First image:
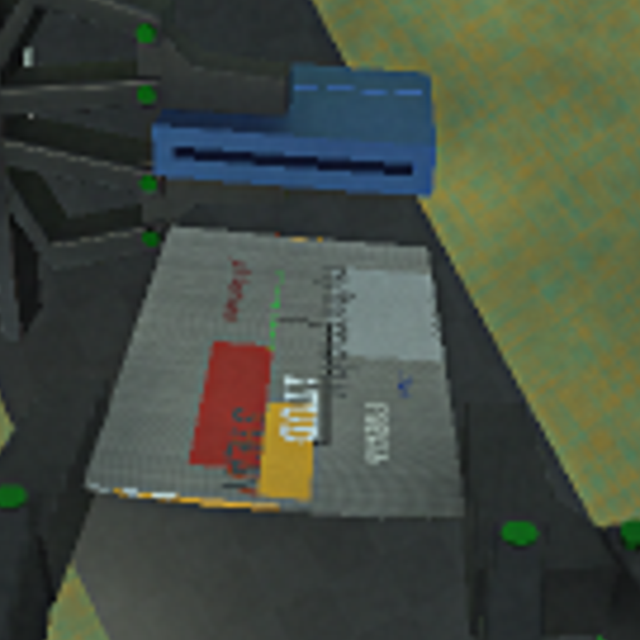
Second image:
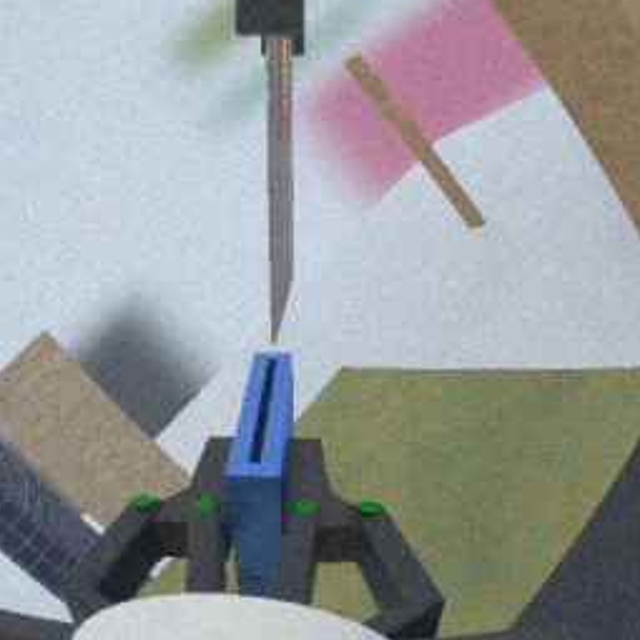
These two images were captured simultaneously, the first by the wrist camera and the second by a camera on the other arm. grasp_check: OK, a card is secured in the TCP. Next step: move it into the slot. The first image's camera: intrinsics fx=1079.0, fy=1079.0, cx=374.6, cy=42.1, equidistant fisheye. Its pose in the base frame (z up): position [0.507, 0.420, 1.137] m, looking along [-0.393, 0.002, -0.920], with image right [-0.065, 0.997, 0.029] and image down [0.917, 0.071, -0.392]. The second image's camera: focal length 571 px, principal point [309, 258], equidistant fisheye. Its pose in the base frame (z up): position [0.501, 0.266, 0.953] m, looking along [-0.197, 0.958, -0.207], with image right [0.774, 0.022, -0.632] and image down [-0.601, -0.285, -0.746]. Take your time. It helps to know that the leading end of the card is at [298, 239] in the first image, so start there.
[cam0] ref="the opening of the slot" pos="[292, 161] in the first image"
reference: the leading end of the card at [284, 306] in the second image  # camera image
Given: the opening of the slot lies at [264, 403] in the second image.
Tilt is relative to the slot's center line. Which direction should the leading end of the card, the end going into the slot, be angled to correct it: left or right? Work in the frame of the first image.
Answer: right
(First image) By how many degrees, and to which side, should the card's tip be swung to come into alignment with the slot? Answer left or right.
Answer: 2 degrees, right
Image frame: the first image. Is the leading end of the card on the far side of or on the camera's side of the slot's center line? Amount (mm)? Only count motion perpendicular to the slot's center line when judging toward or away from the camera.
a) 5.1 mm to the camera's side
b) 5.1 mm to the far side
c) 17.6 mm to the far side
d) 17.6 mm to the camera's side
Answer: b
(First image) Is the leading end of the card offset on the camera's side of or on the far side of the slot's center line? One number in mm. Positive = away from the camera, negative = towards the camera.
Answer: 5.1
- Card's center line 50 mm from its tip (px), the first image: [286, 370]
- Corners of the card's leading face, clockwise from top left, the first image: [177, 225], [420, 246], [420, 250], [177, 229]
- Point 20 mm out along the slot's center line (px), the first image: [284, 197]
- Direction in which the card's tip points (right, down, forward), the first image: [-0.02, -0.28, 0.96]
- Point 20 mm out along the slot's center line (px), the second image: [262, 339]
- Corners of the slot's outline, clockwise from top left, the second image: [267, 359], [277, 359], [260, 463], [248, 463]
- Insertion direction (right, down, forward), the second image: [0.00, 0.96, 0.28]
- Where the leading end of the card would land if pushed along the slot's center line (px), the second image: [286, 396]
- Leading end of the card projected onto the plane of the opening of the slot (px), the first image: [308, 185]
